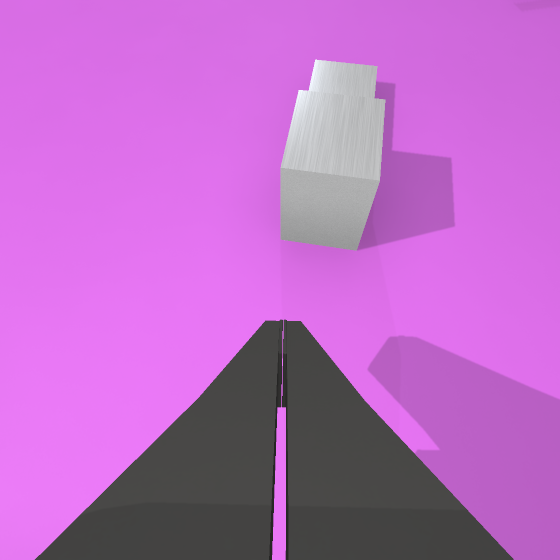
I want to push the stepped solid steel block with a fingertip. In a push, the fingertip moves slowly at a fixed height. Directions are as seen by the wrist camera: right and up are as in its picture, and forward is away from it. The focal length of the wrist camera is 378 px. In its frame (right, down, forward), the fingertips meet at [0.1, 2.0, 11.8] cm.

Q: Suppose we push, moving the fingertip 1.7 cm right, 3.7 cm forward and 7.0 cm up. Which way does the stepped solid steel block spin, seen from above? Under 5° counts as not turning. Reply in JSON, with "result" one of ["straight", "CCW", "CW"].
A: {"result": "straight"}

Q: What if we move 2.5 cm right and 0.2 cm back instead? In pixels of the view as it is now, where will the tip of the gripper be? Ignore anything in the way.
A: [364, 344]

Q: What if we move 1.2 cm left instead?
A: [245, 343]

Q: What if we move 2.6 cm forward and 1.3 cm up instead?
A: [282, 296]

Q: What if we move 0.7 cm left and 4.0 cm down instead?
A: [261, 470]
